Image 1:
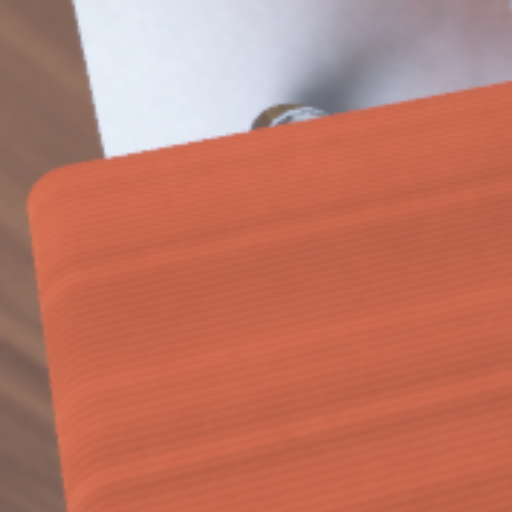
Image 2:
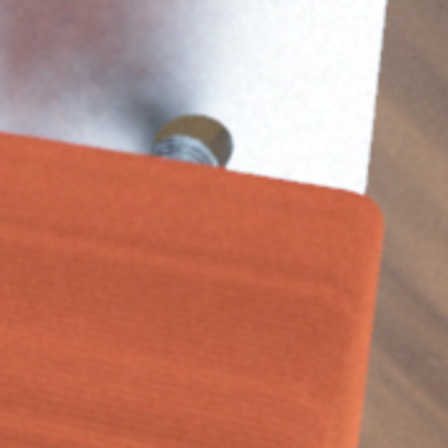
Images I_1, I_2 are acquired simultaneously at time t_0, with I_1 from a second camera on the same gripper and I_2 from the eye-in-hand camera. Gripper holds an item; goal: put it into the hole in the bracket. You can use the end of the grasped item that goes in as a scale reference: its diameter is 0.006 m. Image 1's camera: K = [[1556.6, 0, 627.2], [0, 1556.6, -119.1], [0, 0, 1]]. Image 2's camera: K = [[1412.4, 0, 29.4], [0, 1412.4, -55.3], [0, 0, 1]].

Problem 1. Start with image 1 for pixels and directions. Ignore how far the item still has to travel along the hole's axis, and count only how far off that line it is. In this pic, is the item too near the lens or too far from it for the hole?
Too near
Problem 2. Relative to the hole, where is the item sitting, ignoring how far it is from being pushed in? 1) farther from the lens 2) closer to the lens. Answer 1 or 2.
2
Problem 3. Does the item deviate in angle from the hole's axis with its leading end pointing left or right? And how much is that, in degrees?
Left, 16°
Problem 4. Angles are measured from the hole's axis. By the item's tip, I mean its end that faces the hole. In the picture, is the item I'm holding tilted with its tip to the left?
Yes
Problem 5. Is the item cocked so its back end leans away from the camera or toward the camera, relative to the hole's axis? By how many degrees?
Toward, 7°
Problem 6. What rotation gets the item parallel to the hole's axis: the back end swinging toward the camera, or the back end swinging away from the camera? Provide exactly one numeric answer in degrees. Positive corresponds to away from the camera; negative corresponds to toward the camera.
7
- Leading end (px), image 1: (301, 138)
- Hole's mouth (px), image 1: (293, 140)
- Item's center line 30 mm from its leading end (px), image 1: (368, 419)
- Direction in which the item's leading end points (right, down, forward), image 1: [-0.31, -0.41, 0.86]
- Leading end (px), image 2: (183, 164)
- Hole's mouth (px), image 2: (193, 148)
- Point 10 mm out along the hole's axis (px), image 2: (208, 222)
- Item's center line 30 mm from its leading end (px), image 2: (91, 425)
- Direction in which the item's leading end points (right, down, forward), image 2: [0.29, -0.44, 0.85]
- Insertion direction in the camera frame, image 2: [-0.01, -0.44, 0.90]
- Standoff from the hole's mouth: 1 mm
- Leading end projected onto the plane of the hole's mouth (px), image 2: (182, 157)
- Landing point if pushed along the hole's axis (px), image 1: (304, 131)
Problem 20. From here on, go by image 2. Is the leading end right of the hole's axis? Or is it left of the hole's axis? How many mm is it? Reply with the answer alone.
Left, 1 mm
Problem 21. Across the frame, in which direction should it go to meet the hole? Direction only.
right
